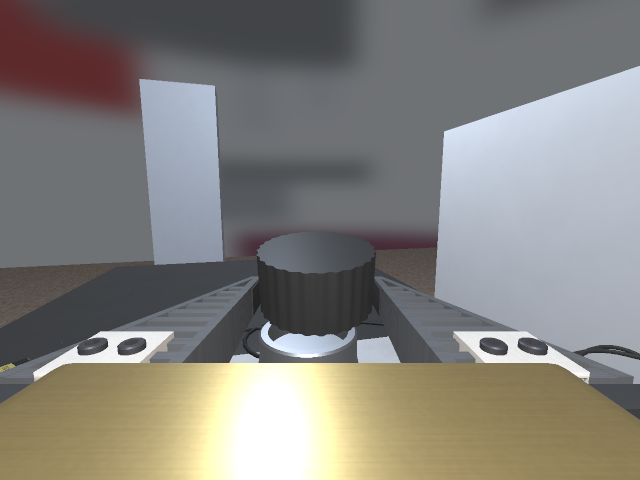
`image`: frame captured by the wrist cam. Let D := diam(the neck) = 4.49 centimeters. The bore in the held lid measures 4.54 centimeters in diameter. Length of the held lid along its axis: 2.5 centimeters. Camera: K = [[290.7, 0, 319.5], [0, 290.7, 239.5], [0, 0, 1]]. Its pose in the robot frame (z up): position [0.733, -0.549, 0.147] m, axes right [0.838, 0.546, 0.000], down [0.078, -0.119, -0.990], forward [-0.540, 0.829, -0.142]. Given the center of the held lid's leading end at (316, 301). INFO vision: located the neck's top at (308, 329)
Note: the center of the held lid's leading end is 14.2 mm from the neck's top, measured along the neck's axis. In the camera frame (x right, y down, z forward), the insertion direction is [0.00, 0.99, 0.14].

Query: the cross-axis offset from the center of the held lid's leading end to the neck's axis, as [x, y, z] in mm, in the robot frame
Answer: [-4.5, -0.2, 0.0]
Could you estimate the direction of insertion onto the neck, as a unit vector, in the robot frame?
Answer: [0.00, 0.00, -1.00]
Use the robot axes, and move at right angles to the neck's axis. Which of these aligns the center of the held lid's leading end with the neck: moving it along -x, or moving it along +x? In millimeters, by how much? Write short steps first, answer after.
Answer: Move right ≈ -3.8 mm, along [0.82, 0.57, 0.00]
Move to the far side ≈ 2.4 mm, along [-0.57, 0.82, 0.00]
x: -3.8 × 0.82 + 2.4 × -0.57 = -4.5 mm
Answer: -x, 4.5 mm
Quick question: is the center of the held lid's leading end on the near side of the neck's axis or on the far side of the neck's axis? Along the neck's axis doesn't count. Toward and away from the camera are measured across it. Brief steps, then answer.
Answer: Bottom at (316, 301), neck at (308, 329)
Gap along the axis ≈ 14.2 mm
Pushed straight on, it lands at (316, 331)
Its miss has a component of 2.4 px to the near side
Scale that way ≈ 0.98 px/mm
Offset = 2.4 / 0.98 = 2.4 mm
Answer: near side
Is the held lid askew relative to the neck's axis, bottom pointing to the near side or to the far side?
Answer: far side
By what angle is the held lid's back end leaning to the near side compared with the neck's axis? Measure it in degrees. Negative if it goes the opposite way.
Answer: 10
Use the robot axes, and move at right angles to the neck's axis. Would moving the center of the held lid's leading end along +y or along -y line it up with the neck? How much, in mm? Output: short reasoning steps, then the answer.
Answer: Move right ≈ -3.8 mm, along [0.82, 0.57, 0.00]
Move to the far side ≈ 2.4 mm, along [-0.57, 0.82, 0.00]
y: -3.8 × 0.57 + 2.4 × 0.82 = -0.2 mm
Answer: -y, 0.2 mm
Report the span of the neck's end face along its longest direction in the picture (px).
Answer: 94 px
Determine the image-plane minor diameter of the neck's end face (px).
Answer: 42 px
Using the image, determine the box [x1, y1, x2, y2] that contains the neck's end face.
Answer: [261, 311, 355, 353]
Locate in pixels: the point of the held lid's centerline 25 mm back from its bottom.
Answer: (316, 249)
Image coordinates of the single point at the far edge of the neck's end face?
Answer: (308, 311)
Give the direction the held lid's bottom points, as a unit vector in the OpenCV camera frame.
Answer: [0.00, 0.95, 0.32]
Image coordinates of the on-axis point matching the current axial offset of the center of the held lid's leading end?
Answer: (308, 299)
